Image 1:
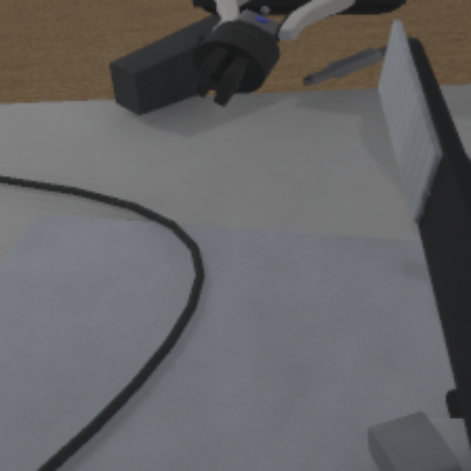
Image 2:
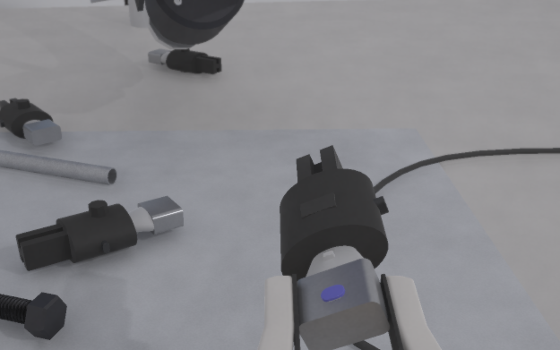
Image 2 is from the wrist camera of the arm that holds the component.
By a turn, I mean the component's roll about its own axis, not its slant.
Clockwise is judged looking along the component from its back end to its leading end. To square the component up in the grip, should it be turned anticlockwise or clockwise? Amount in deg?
clockwise, 24°
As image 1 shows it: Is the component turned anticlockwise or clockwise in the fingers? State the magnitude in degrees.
clockwise, 24°
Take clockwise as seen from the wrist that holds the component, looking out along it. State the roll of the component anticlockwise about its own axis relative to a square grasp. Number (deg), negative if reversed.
24
